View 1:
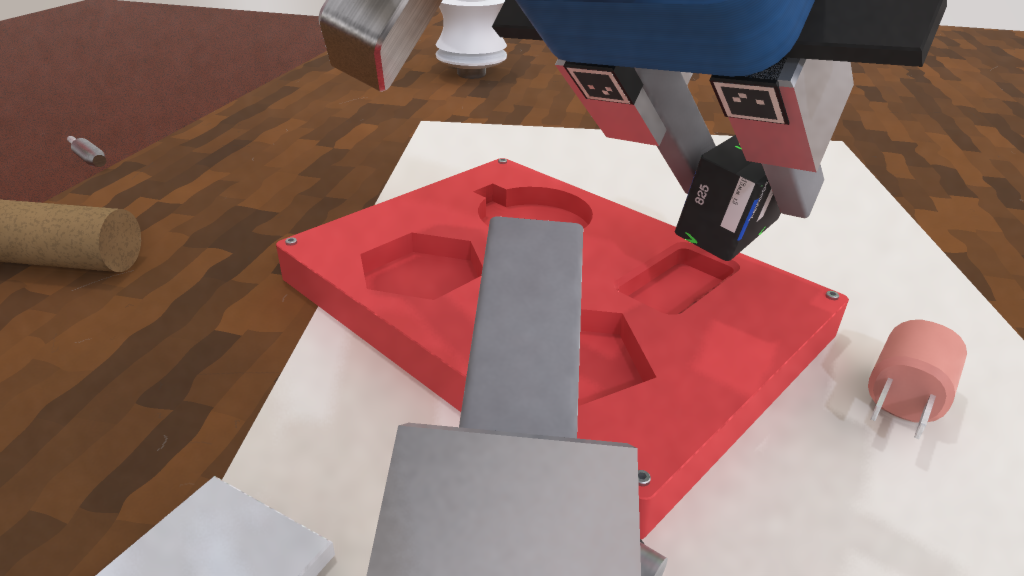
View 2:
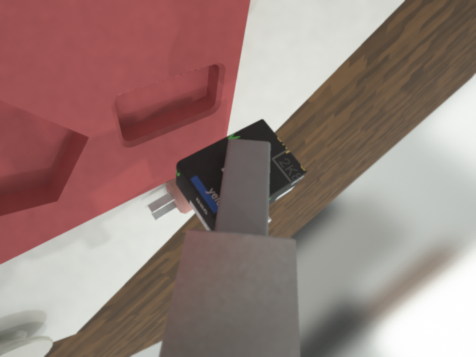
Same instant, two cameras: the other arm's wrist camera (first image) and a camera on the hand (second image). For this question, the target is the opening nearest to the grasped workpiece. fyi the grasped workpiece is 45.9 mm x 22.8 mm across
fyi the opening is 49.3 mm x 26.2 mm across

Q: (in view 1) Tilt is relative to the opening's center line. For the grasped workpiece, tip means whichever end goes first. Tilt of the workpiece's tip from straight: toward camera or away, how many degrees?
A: Away, 3.7°
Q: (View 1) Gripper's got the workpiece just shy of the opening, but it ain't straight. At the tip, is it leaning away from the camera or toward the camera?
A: Away
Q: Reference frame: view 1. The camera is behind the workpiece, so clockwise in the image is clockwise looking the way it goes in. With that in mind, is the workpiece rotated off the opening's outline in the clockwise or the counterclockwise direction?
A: It's rotated off in the counterclockwise direction.
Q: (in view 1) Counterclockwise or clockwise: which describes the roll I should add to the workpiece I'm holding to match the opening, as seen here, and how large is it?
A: Clockwise, 3.6°.
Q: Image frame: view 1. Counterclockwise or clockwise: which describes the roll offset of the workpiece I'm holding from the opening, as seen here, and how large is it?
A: Counterclockwise, 3.6°.
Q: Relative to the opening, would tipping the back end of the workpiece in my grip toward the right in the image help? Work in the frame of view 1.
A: No
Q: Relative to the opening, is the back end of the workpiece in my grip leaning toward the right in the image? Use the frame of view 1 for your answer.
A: Yes
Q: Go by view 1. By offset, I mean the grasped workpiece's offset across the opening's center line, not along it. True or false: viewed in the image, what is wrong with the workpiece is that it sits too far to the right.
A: True
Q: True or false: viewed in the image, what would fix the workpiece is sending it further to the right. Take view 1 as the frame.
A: False
